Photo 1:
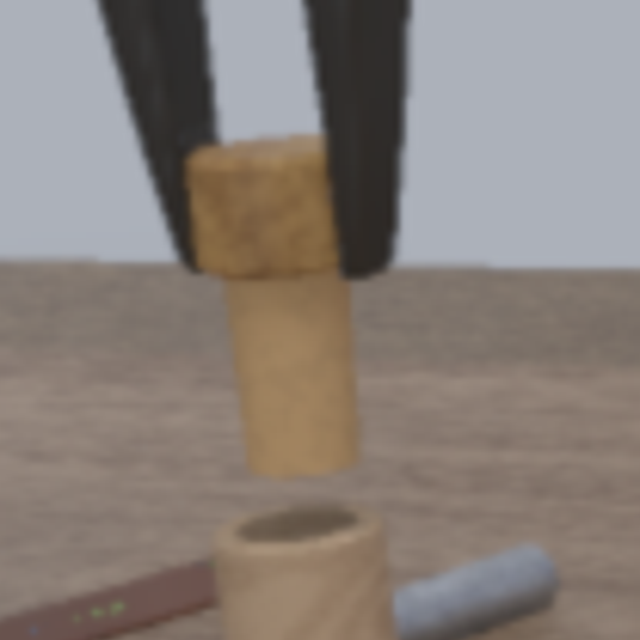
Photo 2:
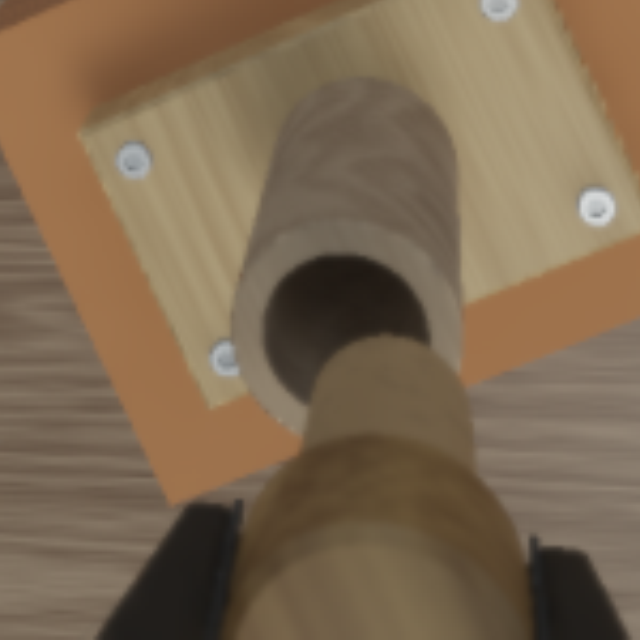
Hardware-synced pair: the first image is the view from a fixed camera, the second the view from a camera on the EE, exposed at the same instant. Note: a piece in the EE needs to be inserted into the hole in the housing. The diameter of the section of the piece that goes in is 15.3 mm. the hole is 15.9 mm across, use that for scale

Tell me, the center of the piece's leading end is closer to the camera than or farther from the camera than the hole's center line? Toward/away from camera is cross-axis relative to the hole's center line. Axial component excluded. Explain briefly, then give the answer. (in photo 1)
Photo 1: tip at (304, 463), hole at (297, 525)
Photo 2: tip at (390, 415), hole at (345, 336)
Let g be the gap along the axis, d the offset away from photo 1's camera, and s the offset to the right in photo 1
s ≈ 2.0 mm
In photo 1 it looks 7.6 mm out along the axis: 0.97 g + 0.26 d = 7.6
In photo 2 it looks 5.9 mm out along the axis: 0.42 g - 0.66 d - 0.62 s = 5.9
Solving: g = 9.2 mm, d = -5.0 mm
Answer: Closer
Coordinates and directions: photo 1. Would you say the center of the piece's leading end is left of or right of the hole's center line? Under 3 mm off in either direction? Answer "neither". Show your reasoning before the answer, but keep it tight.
Tip at (304, 463), hole at (297, 525)
Gap along the axis ≈ 9.2 mm
Pushed straight in, it lands at (313, 533)
Its miss has a component of 15.4 px right
Scale that way ≈ 7.92 px/mm
Offset = 15.4 / 7.92 = 1.9 mm
Answer: neither
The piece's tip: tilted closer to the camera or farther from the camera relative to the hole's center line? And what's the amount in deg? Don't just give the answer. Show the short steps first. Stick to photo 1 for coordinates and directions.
If it were straight, the piece would be seen about 76° from end-on
It's seen about 78° from end-on
Its rear end leans 78 - 76 = 2° farther from the camera, so its tip points closer to the camera
Answer: Closer, 2°
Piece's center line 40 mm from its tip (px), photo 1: (273, 149)
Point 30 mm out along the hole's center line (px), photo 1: (267, 297)
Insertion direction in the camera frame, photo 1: [0.10, 0.95, 0.29]
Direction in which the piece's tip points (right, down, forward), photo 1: [0.08, 0.96, 0.25]
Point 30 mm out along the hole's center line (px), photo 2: (325, 508)
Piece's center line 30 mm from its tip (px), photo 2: (380, 604)
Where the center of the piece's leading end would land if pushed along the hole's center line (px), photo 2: (393, 367)
